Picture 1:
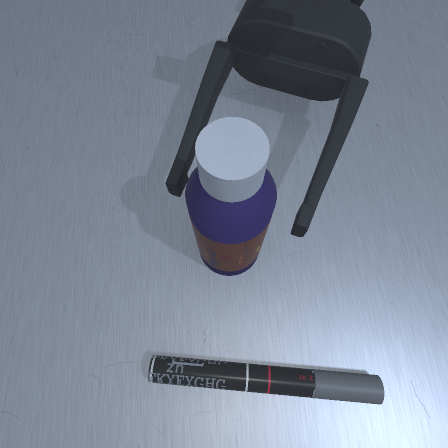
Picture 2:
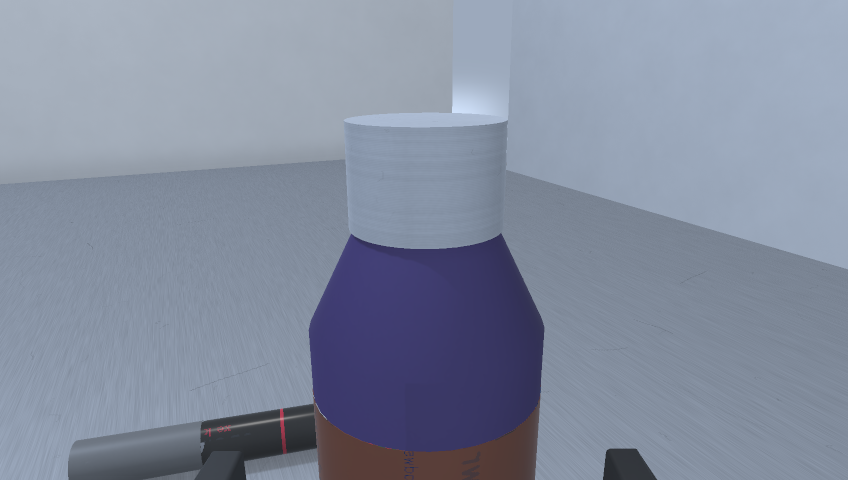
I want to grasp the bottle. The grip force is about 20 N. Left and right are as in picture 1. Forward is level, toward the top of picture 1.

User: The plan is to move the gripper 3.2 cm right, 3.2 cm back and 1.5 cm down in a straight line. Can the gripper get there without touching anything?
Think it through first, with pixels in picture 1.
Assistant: Path of the gripper's tip: (234, 210) to (289, 269)
Height above the table: 5.5 cm to 4.0 cm
After 1.6 cm, a finger hits the bottle at (197, 215).
Answer: No
